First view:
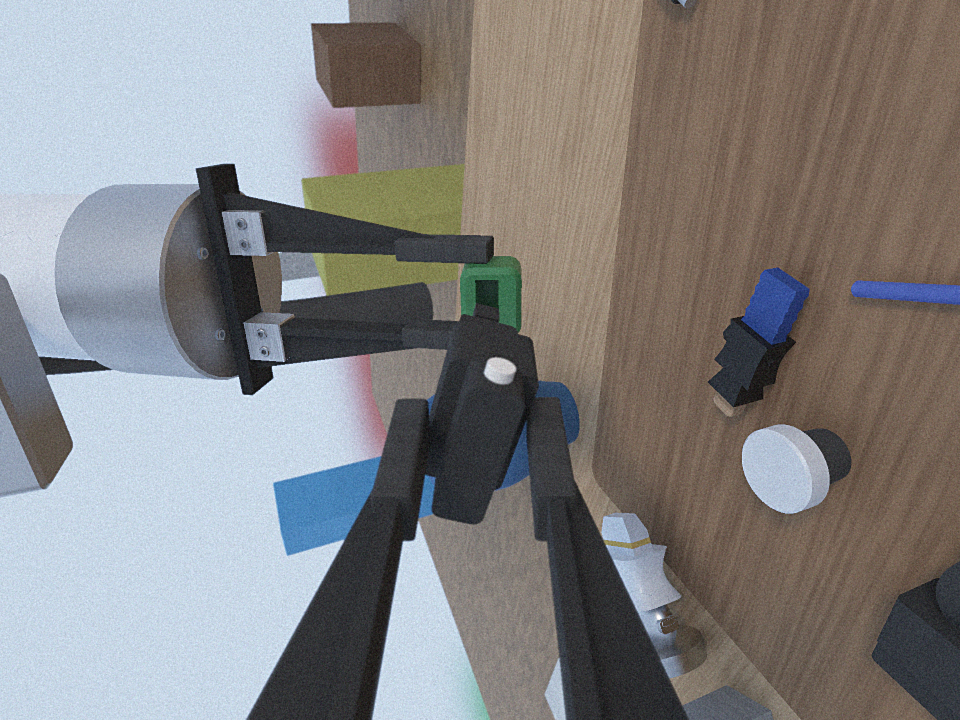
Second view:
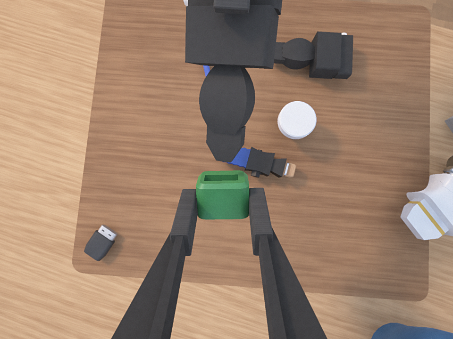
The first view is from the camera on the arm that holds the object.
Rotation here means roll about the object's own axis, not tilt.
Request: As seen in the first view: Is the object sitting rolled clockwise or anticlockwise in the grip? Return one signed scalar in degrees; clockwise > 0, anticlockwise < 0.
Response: 17

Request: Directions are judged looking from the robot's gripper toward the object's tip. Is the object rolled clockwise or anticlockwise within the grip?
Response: Clockwise

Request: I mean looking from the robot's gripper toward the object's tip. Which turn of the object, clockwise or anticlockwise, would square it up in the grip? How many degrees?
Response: Anticlockwise, 17 deg

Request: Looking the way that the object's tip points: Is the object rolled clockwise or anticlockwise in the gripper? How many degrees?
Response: Clockwise, 17 deg
